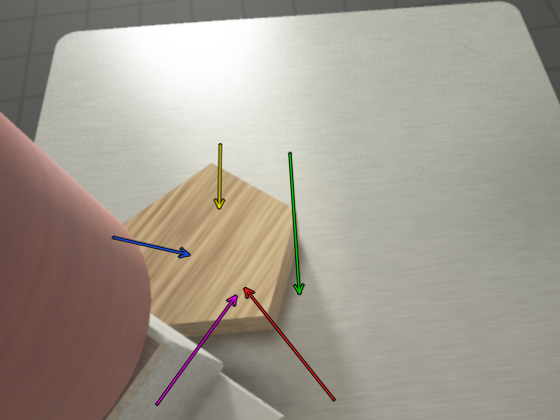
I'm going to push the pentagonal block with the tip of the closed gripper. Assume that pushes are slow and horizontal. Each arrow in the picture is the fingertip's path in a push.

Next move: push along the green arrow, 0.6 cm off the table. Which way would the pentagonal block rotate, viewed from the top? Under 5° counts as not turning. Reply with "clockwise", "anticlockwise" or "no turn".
clockwise
